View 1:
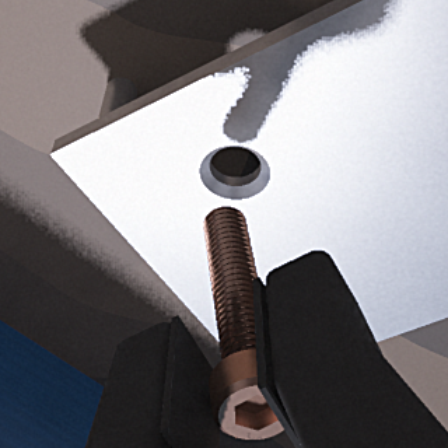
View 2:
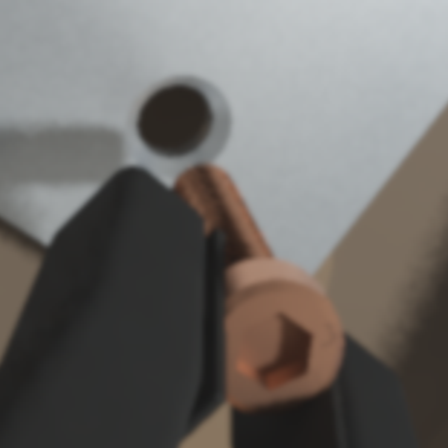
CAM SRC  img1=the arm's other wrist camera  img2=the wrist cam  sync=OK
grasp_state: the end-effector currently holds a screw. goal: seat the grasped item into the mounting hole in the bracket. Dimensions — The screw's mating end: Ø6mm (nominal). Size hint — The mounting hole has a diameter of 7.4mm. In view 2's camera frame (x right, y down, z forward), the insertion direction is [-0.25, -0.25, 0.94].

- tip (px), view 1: (224,222)
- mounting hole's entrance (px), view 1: (234,173)
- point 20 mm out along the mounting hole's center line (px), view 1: (228,276)
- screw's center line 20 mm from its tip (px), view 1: (243,333)
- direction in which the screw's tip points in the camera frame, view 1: [-0.08, -0.49, 0.87]
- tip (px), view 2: (202,195)
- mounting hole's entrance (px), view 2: (179,127)
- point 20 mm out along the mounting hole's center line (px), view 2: (243,223)
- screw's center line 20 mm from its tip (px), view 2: (244,285)
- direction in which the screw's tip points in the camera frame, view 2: [-0.13, -0.13, 0.98]
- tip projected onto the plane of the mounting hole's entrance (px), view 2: (168,141)
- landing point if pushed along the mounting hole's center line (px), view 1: (228,165)
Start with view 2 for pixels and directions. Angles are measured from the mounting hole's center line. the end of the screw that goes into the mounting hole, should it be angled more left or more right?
left
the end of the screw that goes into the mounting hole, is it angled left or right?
right
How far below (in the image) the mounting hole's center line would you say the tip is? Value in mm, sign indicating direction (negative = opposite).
+1.3
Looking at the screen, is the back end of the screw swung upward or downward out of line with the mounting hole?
upward
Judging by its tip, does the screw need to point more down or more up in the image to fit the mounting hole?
up
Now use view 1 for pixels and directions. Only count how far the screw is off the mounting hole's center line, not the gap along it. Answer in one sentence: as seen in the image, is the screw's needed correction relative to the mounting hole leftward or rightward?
Its needed correction is rightward.
